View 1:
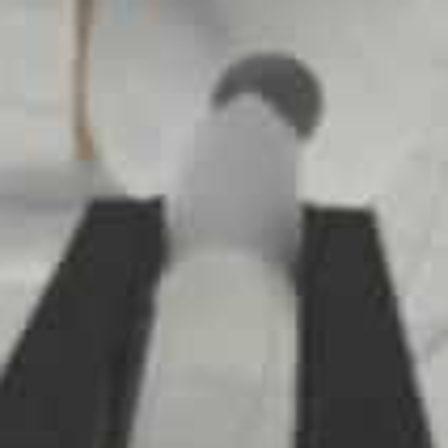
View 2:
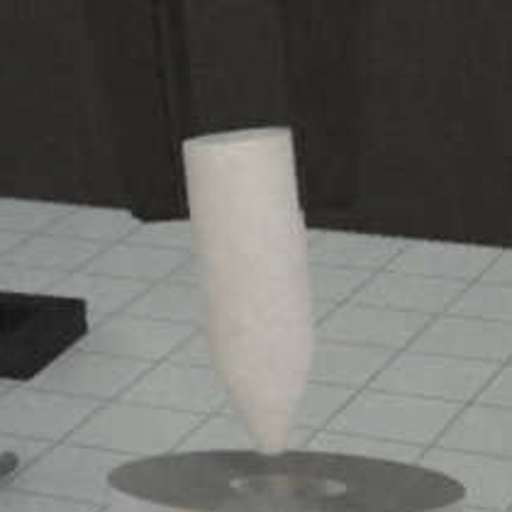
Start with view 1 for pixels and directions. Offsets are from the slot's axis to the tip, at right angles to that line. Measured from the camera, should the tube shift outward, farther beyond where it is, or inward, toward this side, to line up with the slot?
Outward

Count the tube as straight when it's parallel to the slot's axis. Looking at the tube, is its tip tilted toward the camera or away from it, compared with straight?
toward

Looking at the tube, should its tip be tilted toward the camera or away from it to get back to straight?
away

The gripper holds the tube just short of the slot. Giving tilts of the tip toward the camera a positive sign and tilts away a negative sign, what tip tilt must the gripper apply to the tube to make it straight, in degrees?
-4°

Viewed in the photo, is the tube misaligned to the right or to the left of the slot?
Left

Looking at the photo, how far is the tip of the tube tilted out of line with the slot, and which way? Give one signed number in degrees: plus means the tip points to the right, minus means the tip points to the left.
8°

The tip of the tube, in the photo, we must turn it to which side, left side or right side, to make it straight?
left
